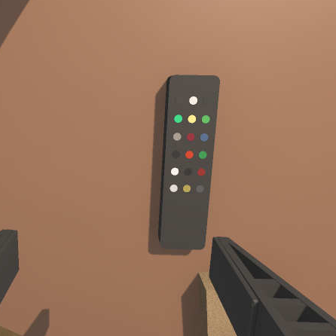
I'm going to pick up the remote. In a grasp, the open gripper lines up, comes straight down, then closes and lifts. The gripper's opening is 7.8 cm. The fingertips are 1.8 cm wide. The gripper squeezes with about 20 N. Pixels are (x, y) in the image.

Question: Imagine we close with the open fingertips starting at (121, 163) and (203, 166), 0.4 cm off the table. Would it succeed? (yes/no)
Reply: no
